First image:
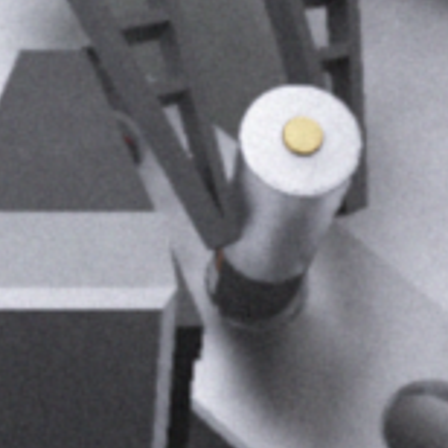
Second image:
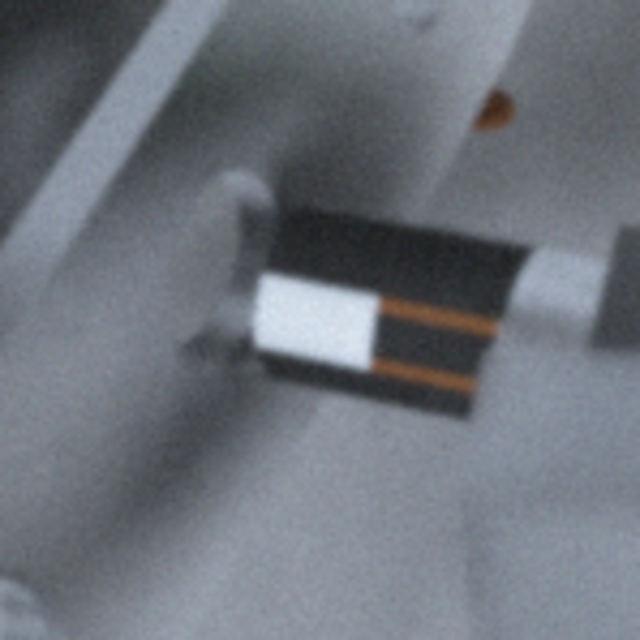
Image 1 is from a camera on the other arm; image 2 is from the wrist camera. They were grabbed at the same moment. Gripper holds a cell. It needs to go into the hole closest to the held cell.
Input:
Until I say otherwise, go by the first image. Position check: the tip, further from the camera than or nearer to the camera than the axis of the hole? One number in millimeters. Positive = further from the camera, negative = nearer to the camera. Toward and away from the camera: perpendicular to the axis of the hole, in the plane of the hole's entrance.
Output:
-1.7

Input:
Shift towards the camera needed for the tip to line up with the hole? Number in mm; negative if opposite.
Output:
-1.7

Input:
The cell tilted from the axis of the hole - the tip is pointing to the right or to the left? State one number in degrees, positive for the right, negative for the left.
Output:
-2.1

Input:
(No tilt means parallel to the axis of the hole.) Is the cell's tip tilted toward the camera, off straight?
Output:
No.
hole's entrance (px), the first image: (257, 282)
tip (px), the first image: (253, 277)
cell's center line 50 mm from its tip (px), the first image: (301, 138)
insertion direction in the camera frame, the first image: [0.05, 0.55, 0.84]
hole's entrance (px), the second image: (234, 267)
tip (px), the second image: (291, 291)
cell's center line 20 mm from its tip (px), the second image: (531, 340)
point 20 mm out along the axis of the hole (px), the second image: (457, 323)
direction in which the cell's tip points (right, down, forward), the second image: [-0.96, -0.19, 0.19]
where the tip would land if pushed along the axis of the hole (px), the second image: (243, 279)
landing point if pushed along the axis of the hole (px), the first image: (250, 290)

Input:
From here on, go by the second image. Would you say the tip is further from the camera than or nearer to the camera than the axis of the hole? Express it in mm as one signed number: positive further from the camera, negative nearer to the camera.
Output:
1.7

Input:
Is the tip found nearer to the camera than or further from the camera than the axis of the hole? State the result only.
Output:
further
